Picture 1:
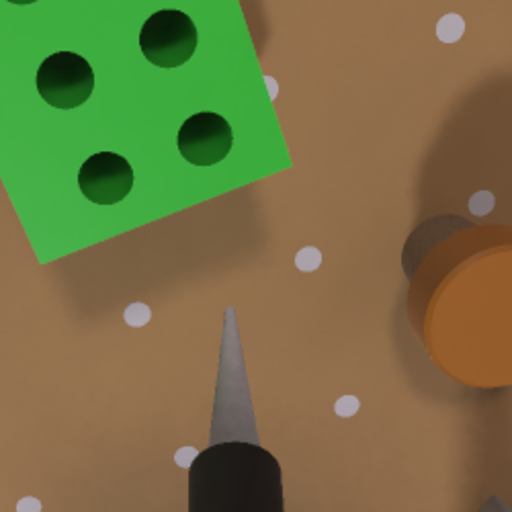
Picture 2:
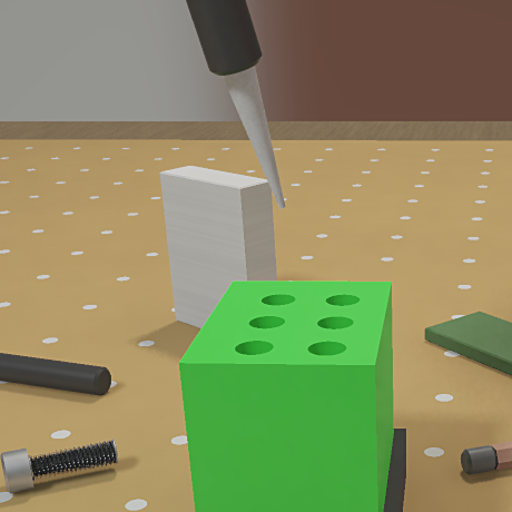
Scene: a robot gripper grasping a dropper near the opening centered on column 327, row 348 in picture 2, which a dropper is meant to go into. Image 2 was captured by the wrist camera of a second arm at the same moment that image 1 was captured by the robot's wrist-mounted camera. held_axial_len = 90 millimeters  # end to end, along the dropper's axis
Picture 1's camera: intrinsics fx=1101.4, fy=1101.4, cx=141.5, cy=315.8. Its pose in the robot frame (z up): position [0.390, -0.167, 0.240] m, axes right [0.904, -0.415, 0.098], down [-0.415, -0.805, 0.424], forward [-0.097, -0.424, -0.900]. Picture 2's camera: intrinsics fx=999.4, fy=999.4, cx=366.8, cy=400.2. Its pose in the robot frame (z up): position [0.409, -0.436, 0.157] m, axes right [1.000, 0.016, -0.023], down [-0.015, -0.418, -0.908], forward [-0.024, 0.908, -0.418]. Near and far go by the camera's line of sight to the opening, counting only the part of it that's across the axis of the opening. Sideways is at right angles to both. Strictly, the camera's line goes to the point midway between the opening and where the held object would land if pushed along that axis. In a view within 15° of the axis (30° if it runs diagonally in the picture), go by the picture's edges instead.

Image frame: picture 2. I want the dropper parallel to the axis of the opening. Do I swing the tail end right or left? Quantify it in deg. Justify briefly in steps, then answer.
Tip at [282, 207]
30 mm back along its center line: [235, 62]
If it were straight, that would be at [273, 52]
The difference has a component of 37.2 px left
At about 5.27 px/mm, that's 37.2 / 5.27 = 7.1 mm
Its tail end leans asin(7.1 / 30) = 14° that way, so its tip points right
Answer: right, 14°
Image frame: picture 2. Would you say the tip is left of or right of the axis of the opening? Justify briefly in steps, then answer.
Tip at [282, 207], opening at [327, 348]
Gap along the axis ≈ 35.7 mm
Pushed straight in, it lands at [291, 368]
Its miss has a component of 36.0 px left
Scale that way ≈ 4.46 px/mm
Offset = 36.0 / 4.46 = 8.1 mm
Answer: left
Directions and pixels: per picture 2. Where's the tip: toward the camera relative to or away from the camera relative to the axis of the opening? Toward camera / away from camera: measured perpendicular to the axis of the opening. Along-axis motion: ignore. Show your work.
Picture 2: tip at [282, 207], opening at [327, 348]
Picture 1: tip at [229, 310], opening at [205, 139]
Let g be the gap along the axis, d the offset away from picture 2's camera, and s the offset to the right in picture 2
s ≈ -8.1 mm
In picture 2 it looks 29.2 mm out along the axis: 0.93 g + 0.37 d + 0.01 s = 29.2
In picture 1 it looks 21.6 mm out along the axis: 0.32 g - 0.95 d - 0.02 s = 21.6
Solving: g = 35.7 mm, d = -10.5 mm
Answer: toward
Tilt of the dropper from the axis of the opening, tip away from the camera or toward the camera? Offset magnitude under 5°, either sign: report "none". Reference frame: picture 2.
away
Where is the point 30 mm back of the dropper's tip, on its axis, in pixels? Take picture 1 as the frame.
[234, 474]
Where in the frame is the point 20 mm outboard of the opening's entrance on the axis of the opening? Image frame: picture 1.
[226, 178]
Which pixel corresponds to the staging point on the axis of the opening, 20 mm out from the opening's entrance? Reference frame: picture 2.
[323, 264]
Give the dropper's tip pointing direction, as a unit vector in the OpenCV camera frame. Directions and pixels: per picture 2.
[0.25, 0.81, 0.53]
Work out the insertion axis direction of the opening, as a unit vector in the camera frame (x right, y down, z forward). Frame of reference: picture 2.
[0.02, 0.91, 0.42]
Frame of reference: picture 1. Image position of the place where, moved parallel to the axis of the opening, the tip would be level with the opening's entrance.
[192, 218]
